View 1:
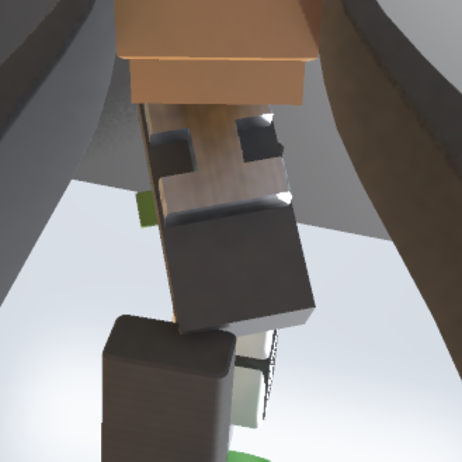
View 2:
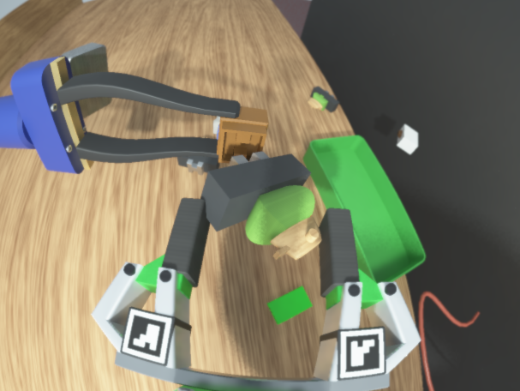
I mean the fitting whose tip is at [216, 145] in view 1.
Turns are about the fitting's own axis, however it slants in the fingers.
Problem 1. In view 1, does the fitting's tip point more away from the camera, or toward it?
toward

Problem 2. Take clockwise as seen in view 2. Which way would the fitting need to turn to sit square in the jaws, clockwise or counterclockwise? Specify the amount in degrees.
26° counterclockwise
